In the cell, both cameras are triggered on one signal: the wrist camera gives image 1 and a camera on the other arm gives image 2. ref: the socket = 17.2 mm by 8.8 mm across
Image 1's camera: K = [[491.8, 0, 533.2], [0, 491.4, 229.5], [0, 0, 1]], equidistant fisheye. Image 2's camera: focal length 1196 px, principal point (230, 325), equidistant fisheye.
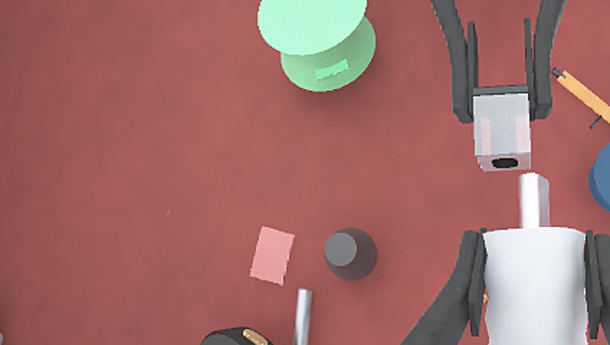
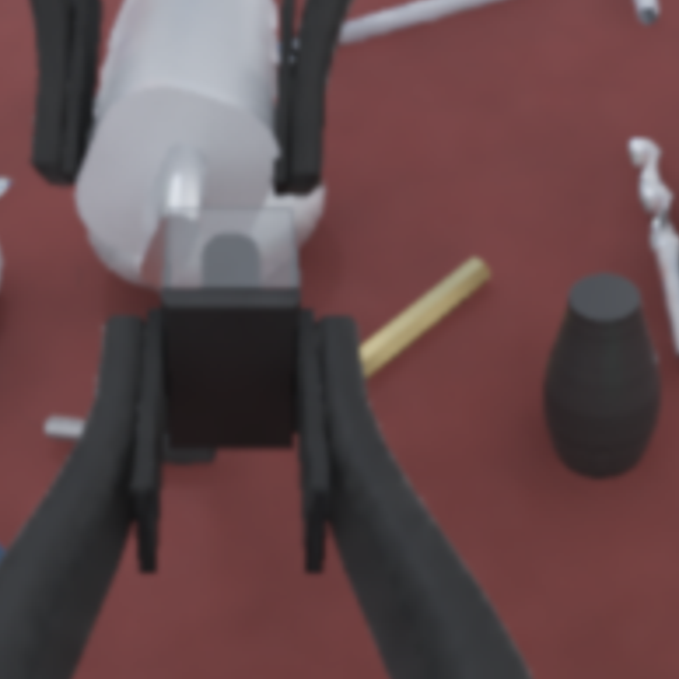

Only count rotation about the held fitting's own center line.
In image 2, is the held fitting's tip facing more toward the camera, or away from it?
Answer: toward

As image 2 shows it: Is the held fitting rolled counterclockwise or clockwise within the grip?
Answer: clockwise

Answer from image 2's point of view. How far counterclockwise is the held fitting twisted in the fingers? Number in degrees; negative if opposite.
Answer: -21

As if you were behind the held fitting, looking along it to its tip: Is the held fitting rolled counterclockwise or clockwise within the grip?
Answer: counterclockwise

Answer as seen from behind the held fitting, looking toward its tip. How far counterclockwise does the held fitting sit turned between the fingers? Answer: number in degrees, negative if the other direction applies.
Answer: 21
